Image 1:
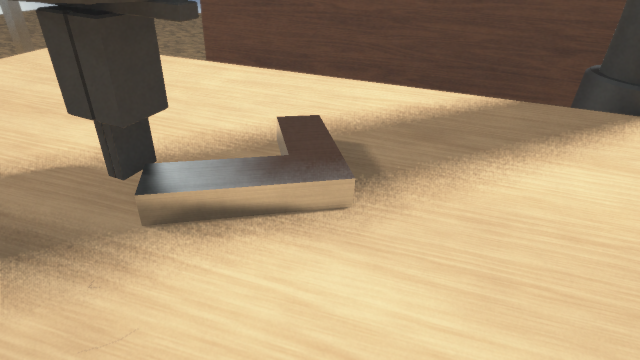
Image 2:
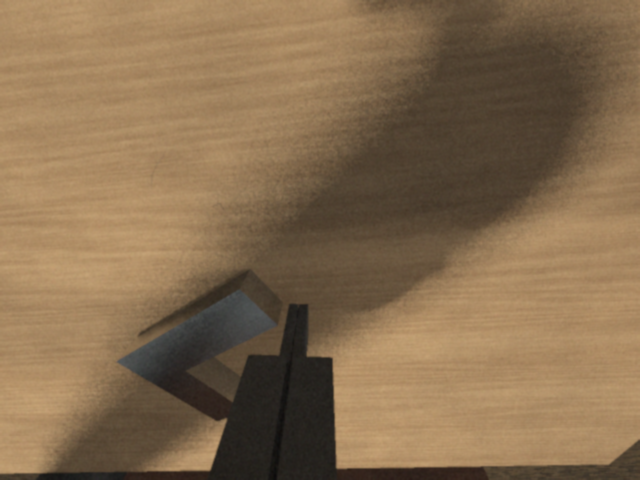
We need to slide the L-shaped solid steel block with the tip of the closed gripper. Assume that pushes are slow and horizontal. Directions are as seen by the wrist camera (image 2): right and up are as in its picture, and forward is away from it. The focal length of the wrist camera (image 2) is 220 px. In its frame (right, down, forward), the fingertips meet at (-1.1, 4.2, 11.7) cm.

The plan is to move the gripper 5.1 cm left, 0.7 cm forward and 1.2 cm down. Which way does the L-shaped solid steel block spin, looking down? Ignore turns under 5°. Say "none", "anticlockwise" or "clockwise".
anticlockwise

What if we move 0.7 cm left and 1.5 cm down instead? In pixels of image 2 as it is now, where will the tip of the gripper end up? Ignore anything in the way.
(285, 346)

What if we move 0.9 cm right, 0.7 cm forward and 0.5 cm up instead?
(315, 306)
